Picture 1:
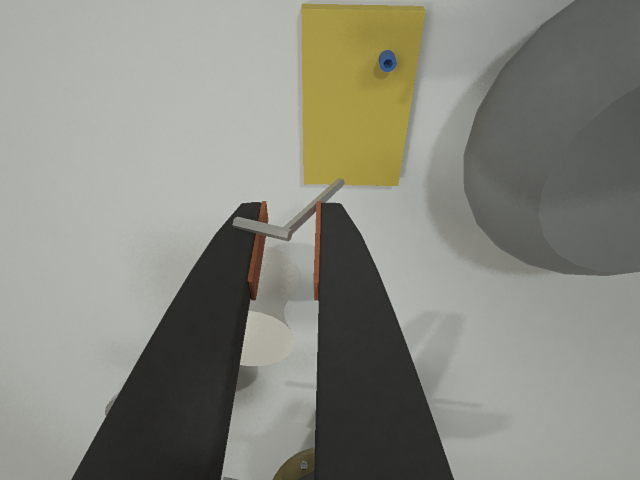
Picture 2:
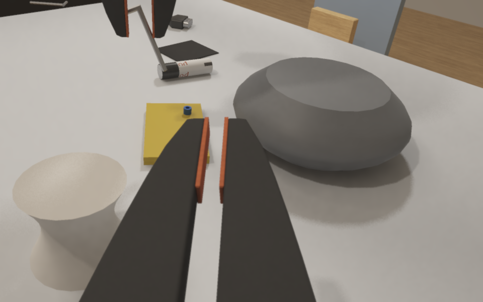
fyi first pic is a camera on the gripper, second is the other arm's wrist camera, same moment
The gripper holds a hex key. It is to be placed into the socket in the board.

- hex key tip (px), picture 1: [340, 182]
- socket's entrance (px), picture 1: [388, 63]
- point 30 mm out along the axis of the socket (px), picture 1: [397, 101]
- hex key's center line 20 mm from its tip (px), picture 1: [316, 204]
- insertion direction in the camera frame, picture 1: [0.02, -0.67, 0.74]
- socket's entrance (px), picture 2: [187, 107]
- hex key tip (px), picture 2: [165, 70]
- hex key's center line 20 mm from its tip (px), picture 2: [152, 40]
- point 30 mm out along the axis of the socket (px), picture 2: [188, 70]
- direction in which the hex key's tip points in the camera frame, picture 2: [0.32, 0.86, 0.39]
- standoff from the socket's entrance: 40 mm
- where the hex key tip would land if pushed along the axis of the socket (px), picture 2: [165, 123]
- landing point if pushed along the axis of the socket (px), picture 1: [339, 122]
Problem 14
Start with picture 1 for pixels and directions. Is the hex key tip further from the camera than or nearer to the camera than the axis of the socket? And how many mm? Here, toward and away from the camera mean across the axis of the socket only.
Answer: 20 mm further
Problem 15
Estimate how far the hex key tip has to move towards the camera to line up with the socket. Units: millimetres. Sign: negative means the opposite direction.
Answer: 20
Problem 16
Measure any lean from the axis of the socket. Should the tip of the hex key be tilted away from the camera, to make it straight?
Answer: No
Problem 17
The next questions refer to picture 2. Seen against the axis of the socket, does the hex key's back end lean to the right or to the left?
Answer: left
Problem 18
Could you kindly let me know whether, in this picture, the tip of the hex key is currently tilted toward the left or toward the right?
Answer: The tip is tilted toward the right.
